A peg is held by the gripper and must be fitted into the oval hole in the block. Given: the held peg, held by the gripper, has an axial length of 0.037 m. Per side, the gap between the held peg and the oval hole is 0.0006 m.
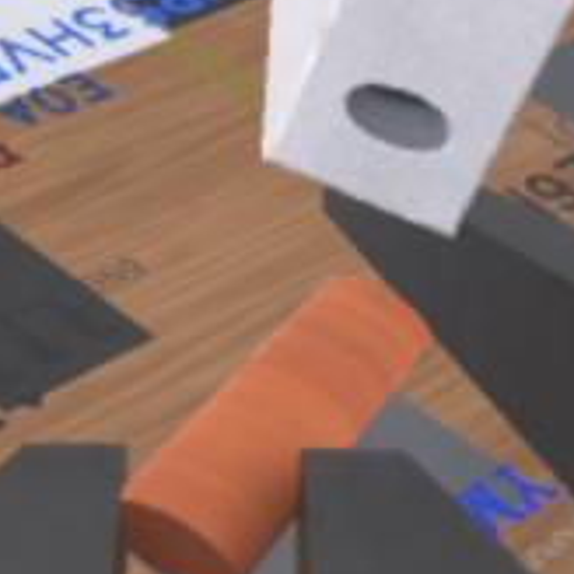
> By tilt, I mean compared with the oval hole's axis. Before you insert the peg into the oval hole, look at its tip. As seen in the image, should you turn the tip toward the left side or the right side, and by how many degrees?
The left side, 17 degrees
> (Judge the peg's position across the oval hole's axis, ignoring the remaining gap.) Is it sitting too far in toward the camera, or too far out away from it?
Too far out away from it
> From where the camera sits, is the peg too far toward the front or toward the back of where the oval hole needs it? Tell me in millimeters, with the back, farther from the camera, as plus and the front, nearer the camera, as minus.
+2 mm
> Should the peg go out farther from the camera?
No
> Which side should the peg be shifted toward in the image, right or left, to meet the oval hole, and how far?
Right, 3 mm
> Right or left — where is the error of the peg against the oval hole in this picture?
Left
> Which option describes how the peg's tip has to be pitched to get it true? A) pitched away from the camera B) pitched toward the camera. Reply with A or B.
B
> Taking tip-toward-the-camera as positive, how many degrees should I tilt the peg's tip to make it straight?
8 degrees
